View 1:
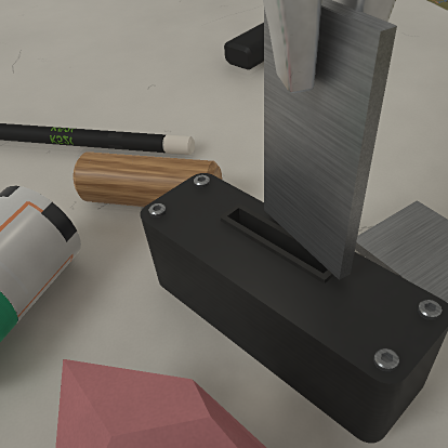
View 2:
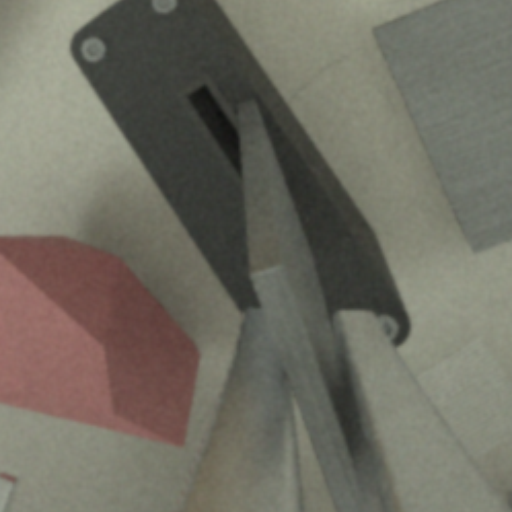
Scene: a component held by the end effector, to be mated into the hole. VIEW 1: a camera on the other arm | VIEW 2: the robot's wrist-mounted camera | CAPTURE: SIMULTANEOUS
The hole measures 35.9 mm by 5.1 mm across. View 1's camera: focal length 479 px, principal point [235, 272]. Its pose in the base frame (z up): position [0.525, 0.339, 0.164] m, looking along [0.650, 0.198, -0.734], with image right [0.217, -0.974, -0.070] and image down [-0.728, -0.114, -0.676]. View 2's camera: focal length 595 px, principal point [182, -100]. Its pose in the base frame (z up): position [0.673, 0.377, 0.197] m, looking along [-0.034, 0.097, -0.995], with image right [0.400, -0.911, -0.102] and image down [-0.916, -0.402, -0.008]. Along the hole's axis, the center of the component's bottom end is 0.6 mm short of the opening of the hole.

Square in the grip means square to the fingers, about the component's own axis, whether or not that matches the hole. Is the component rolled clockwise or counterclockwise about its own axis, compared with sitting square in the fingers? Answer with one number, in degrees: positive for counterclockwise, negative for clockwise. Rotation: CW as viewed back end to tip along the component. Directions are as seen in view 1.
18
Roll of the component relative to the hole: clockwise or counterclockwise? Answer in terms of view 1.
Clockwise
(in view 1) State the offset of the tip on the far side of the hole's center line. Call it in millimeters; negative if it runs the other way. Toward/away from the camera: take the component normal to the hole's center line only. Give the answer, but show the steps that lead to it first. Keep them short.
View 1: tip at [303, 240], hole at [277, 238]
View 2: tip at [274, 179], hole at [243, 160]
Let g be the gap along the axis, d the offset away from view 1's camera, and s the offset to the right in view 1
s ≈ 7.3 mm
In view 1 it looks -0.7 mm out along the axis: 0.73 g + 0.69 d - 0.03 s = -0.7
In view 2 it looks 3.3 mm out along the axis: 0.39 g - 0.88 d + 0.26 s = 3.3
Solving: g = 0.6 mm, d = -1.3 mm
Answer: -1.3
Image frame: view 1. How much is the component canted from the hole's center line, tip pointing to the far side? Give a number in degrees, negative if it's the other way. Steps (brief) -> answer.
If it were straight, the component would be seen about 46° from end-on
It's seen about 48° from end-on
Its back end leans 48 - 46 = 2° to the far side, so its tip points to the near side
Answer: -2
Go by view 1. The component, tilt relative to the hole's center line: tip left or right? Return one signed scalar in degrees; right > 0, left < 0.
-2
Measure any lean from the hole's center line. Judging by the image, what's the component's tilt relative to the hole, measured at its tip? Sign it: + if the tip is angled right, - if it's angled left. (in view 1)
-2°
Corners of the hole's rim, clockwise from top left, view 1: [227, 216], [238, 207], [335, 262], [323, 273]
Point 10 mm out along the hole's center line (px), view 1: [277, 211]
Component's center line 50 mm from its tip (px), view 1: [318, 58]
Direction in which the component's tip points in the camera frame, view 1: [0.04, 0.69, 0.72]
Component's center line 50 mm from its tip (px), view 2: [308, 353]
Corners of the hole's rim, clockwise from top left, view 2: [185, 96], [205, 83], [302, 226], [281, 239]
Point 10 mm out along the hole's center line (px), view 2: [243, 182]
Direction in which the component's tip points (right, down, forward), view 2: [0.07, 0.03, 1.00]
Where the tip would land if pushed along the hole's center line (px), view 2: [274, 178]
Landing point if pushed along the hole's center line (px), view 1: [303, 241]
